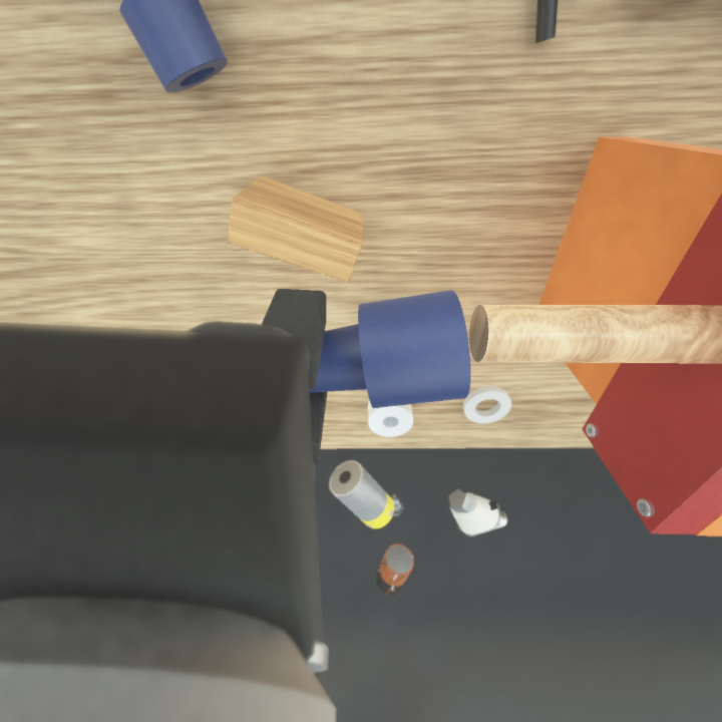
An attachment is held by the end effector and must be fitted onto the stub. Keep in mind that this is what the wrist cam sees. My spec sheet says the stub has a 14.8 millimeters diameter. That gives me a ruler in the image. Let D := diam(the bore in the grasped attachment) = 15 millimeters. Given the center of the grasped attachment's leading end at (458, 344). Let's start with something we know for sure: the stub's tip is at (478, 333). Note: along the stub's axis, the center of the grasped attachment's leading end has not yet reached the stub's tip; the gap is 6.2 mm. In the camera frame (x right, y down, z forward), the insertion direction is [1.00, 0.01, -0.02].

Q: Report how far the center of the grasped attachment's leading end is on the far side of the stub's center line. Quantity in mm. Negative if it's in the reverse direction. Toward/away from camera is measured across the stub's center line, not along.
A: -4.2
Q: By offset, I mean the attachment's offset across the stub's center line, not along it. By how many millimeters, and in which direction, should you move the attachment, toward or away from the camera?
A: 4.2 mm away from the camera
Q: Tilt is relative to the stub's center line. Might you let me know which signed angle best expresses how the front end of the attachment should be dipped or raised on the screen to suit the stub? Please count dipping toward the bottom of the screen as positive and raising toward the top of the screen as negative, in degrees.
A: +8°
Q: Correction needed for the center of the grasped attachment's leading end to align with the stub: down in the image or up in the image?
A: Up
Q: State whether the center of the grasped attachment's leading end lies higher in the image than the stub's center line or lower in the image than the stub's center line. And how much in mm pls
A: 2.7 mm lower
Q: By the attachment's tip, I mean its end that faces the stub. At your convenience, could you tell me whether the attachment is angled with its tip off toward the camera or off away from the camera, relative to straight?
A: Toward
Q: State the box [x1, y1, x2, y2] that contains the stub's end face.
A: [469, 304, 488, 362]
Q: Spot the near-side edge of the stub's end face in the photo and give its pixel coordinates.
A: (488, 333)
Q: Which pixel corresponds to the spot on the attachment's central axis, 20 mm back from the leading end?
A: (377, 354)
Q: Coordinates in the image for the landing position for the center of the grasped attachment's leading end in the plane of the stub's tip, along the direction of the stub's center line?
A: (483, 344)
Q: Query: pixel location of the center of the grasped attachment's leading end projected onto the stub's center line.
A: (454, 333)
